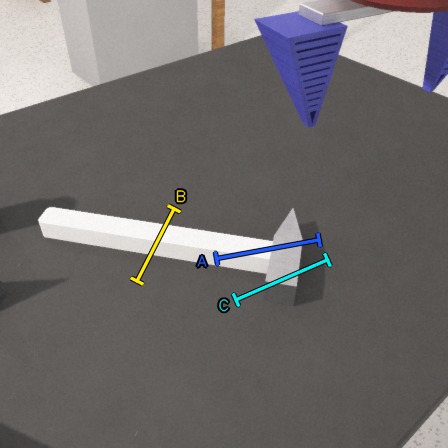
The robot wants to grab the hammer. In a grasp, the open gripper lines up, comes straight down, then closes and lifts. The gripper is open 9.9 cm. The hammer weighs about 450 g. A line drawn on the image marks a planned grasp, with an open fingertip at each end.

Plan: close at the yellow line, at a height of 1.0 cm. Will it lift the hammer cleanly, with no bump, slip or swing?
No
